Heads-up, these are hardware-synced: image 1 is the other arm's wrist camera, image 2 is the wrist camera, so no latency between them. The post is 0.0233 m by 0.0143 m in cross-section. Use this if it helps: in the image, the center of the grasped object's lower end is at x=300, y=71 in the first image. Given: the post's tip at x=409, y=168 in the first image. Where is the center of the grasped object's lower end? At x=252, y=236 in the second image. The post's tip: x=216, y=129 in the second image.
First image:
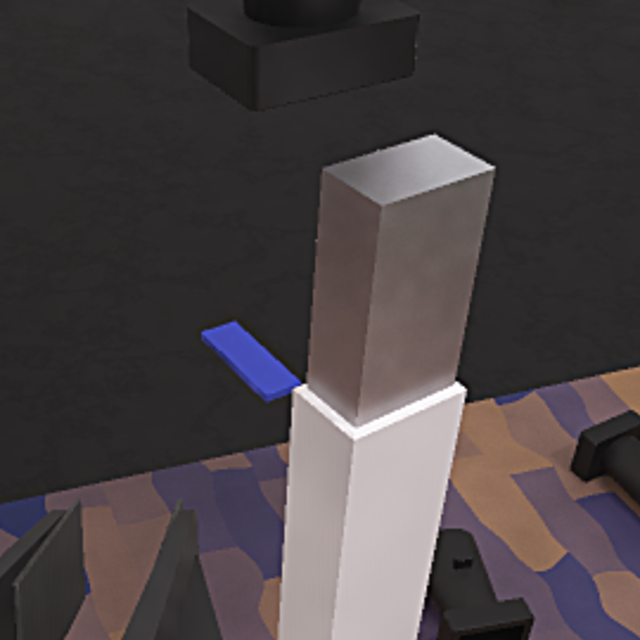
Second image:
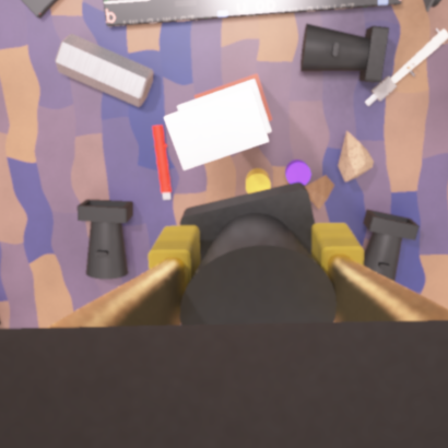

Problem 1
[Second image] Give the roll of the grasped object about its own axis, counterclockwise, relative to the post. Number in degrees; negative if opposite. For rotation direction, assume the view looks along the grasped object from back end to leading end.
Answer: -5.4
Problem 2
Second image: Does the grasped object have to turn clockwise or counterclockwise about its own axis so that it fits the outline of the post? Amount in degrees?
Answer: 5.4° counterclockwise
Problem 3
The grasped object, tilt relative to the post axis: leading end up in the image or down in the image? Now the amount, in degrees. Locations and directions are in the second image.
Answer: 1.3° up
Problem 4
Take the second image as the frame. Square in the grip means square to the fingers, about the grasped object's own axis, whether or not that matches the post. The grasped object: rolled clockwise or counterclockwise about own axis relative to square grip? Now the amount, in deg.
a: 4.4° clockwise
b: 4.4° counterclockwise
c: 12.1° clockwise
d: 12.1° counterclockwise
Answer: d
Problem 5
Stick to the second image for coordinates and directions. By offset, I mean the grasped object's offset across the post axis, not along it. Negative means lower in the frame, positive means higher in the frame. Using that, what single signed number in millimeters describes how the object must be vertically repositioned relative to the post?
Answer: +27 mm
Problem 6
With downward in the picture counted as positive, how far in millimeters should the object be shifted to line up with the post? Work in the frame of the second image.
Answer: -27 mm
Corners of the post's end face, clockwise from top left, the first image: x=322, y=168, x=434, y=134, x=495, y=168, x=381, y=205
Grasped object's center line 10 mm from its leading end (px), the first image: x=302, y=6
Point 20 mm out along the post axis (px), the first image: x=427, y=33
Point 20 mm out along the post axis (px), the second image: x=211, y=136
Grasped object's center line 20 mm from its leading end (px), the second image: x=254, y=261
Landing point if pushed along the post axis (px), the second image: x=252, y=230
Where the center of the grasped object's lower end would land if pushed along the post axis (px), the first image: x=299, y=103
